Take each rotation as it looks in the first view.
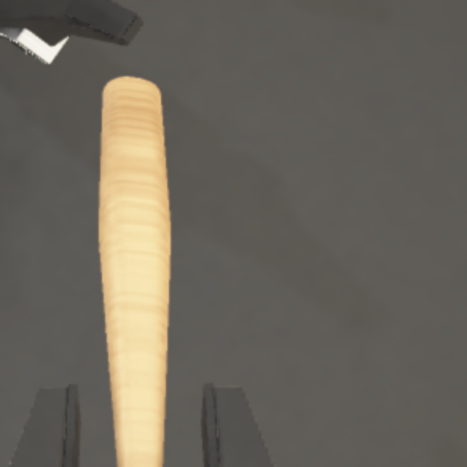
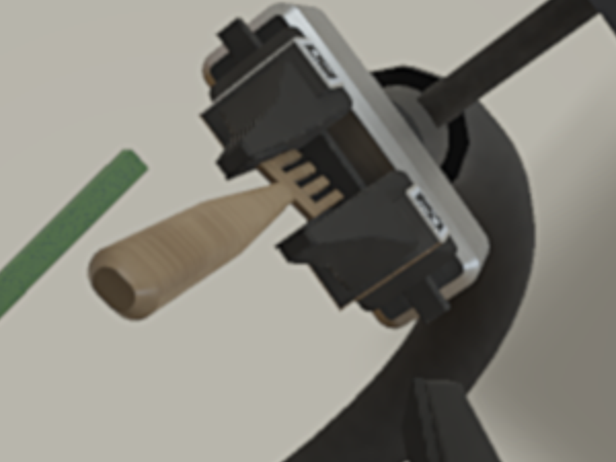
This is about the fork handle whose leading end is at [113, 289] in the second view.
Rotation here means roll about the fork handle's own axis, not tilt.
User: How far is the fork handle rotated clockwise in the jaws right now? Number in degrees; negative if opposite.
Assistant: +9.7
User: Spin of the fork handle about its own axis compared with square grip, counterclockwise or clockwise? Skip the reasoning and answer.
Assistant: Clockwise
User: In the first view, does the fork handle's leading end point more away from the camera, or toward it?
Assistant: Away
